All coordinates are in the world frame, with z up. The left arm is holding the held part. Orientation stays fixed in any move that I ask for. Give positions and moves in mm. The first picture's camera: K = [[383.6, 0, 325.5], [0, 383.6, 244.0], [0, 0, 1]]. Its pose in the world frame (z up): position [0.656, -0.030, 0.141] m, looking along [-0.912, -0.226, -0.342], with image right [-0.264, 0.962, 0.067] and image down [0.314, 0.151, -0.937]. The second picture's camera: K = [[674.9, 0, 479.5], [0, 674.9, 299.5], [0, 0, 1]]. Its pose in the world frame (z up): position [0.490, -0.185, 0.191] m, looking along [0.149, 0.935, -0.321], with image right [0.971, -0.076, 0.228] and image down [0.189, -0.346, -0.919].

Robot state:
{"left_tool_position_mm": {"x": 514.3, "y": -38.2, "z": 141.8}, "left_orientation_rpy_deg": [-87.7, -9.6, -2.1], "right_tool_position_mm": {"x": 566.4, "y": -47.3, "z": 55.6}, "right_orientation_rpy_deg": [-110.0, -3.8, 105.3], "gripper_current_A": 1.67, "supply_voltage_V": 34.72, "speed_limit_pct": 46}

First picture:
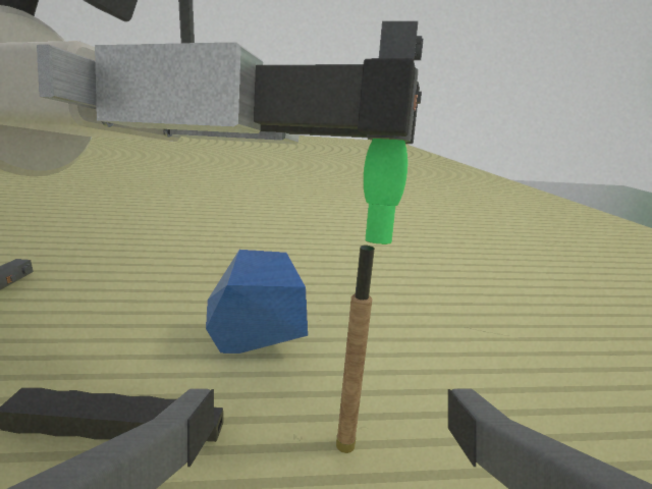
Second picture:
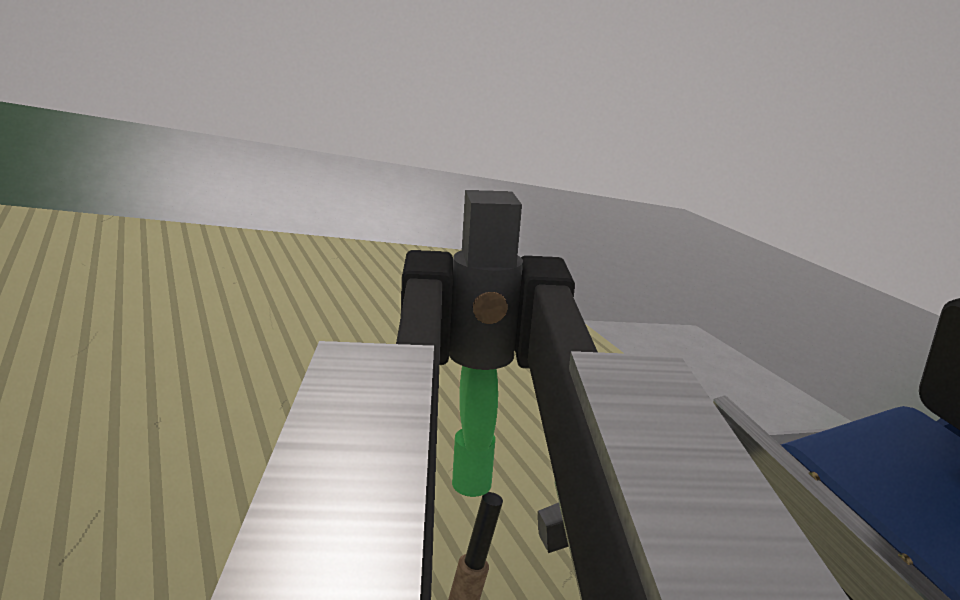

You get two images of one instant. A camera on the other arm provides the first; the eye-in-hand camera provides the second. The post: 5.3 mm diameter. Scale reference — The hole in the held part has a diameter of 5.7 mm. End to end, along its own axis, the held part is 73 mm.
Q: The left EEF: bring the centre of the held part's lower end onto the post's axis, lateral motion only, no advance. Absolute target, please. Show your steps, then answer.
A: Now at {"x": 514.3, "y": -38.2, "z": 141.8}
Move by {"x": 5.3, "y": -3.1, "z": 0.0}
x: 514.3 + 5.3 = 519.6
y: -38.2 - 3.1 = -41.3
z: 141.8 + 0.0 = 141.8
=> {"x": 519.6, "y": -41.3, "z": 141.8}

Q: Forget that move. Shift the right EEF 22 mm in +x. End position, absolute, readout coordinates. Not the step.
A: {"x": 588.4, "y": -47.3, "z": 55.6}

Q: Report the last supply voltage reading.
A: 34.72 V
